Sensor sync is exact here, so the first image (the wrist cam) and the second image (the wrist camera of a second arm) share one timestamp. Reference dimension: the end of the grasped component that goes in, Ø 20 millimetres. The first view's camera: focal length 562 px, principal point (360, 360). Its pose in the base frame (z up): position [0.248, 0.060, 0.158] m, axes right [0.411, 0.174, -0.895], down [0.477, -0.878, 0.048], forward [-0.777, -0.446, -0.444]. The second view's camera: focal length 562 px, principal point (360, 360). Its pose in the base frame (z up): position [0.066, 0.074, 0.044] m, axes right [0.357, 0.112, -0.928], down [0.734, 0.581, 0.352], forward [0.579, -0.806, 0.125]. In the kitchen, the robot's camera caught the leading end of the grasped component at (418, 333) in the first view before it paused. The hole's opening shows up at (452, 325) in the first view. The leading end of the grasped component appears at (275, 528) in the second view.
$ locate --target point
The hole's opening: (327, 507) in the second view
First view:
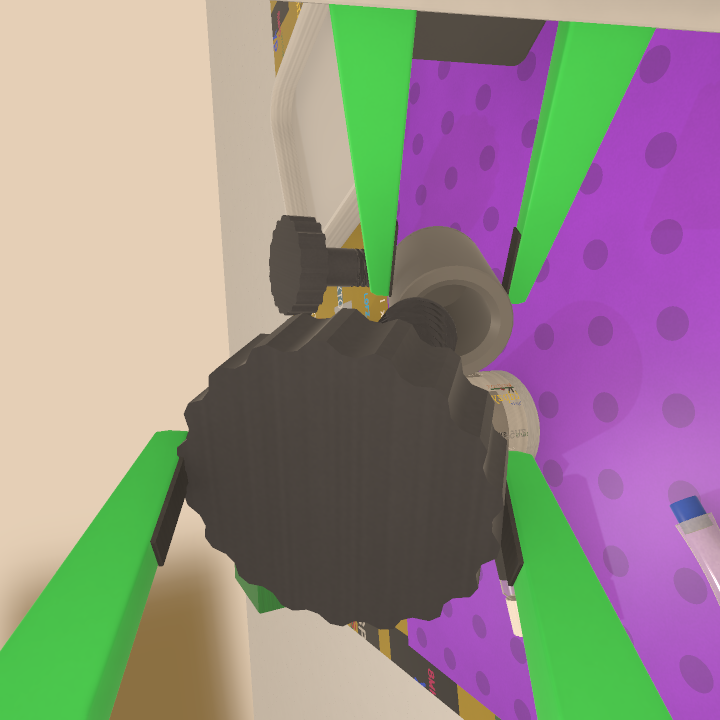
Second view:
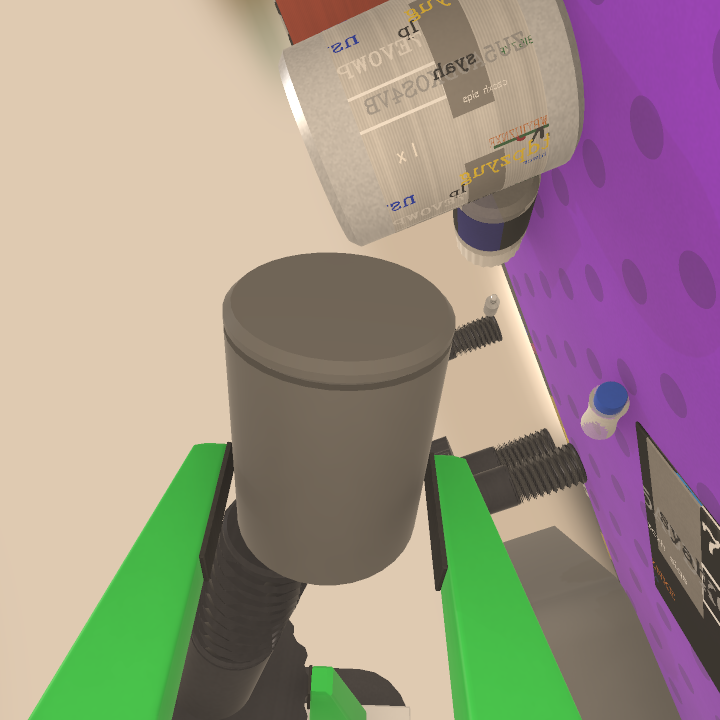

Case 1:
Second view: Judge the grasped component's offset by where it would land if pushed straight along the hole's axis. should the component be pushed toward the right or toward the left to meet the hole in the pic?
toward the right
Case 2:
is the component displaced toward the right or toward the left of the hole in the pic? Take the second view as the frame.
toward the left
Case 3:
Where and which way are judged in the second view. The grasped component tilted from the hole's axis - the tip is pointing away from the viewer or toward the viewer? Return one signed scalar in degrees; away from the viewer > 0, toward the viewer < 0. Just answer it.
+1
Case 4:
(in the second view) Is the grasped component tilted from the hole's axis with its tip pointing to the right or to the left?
right
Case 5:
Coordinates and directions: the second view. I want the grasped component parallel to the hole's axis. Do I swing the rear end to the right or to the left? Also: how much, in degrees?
16° right
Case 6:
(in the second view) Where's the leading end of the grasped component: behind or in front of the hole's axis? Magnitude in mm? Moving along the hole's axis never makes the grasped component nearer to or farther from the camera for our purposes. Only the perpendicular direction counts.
0.7 mm behind
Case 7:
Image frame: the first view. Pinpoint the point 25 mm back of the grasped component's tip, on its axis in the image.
(395, 375)
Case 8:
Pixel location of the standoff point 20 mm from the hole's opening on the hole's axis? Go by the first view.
(464, 360)
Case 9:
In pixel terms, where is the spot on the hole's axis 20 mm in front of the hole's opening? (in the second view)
(323, 573)
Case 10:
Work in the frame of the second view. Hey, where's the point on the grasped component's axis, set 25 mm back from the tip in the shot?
(243, 604)
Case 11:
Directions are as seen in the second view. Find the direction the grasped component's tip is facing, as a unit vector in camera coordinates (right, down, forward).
[0.34, -0.79, -0.51]
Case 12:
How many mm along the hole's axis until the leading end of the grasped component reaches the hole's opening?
6.7 mm
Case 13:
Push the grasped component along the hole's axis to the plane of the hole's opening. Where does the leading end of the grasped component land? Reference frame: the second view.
(275, 504)
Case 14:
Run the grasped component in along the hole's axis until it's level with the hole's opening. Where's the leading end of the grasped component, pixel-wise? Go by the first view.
(416, 323)
